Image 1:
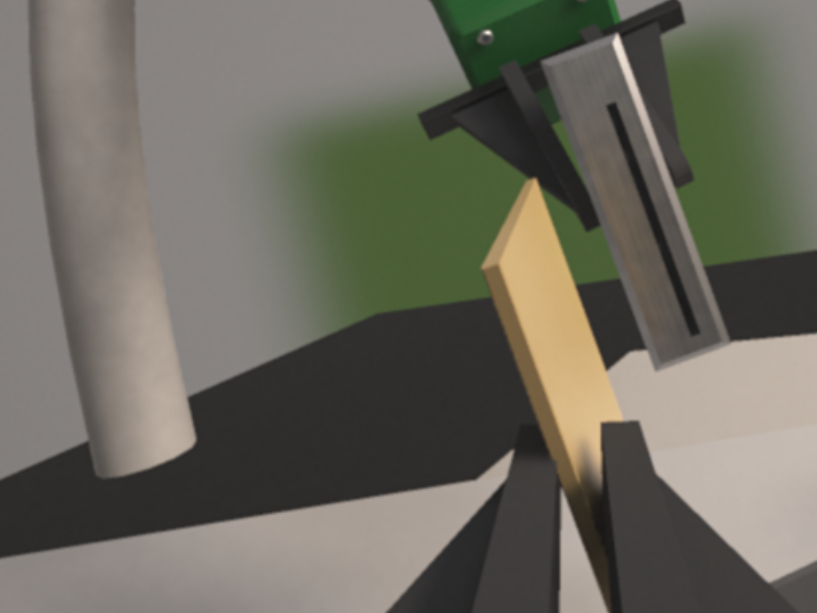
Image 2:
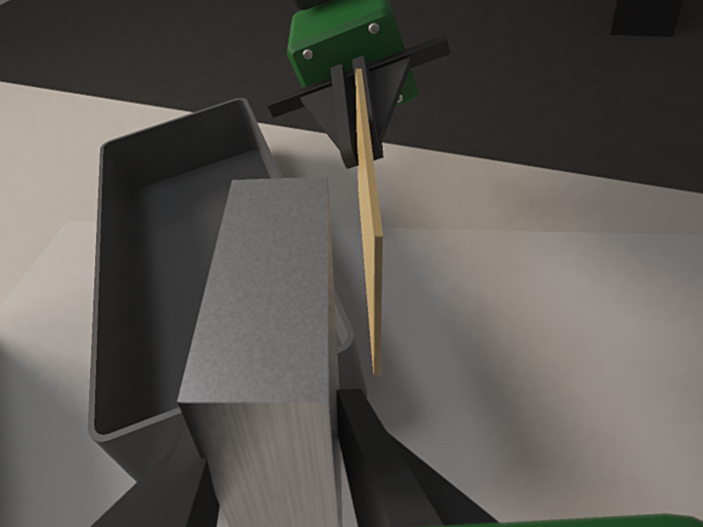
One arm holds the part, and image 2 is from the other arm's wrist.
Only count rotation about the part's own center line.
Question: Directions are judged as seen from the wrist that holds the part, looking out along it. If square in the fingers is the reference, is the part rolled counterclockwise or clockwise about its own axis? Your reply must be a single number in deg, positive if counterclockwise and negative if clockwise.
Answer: +18.1

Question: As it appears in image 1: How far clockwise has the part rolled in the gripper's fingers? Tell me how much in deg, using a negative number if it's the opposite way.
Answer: -18.1

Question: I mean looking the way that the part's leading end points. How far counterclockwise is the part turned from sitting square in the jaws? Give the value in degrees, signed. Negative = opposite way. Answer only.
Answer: +18.1
